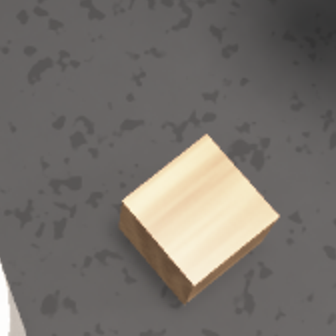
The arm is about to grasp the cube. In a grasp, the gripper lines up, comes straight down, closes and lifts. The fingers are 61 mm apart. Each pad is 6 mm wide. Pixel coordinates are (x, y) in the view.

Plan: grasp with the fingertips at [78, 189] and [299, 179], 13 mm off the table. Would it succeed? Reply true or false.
false
